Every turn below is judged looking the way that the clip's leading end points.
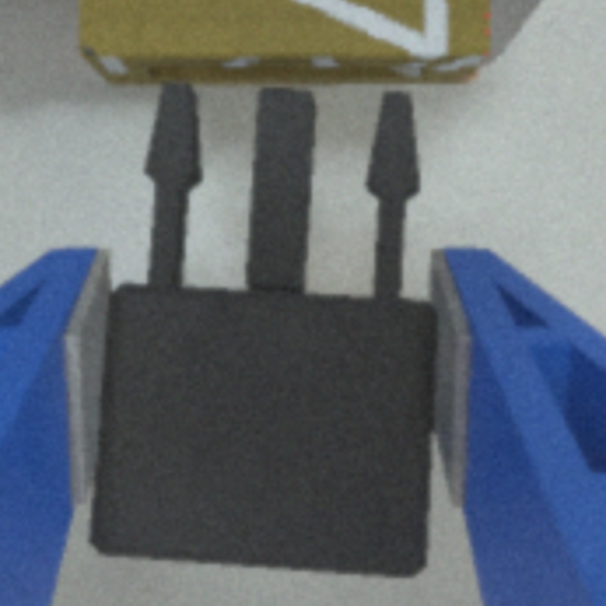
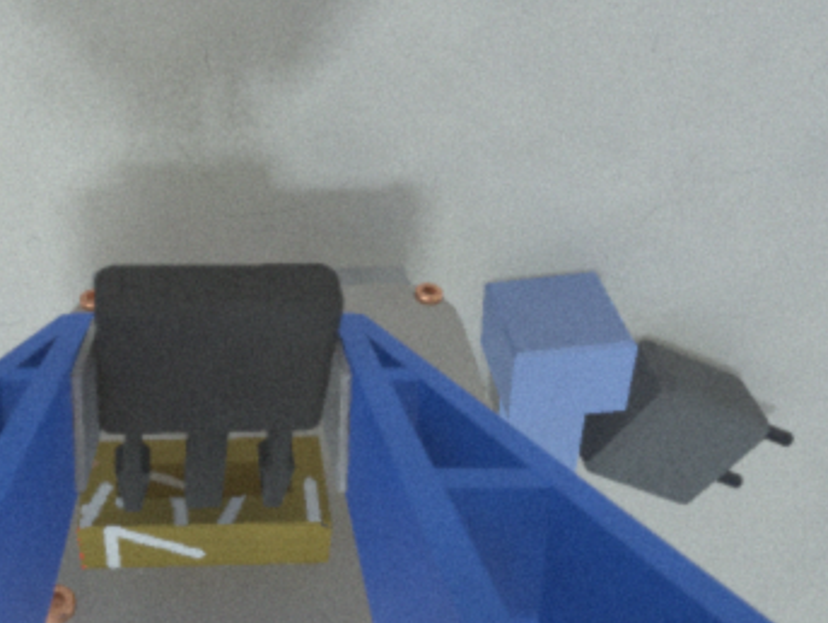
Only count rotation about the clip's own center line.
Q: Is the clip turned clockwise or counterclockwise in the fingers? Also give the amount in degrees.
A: Counterclockwise, 4.6°
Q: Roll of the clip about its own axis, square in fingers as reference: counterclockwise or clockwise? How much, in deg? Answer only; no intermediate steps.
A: Counterclockwise, 4.6°
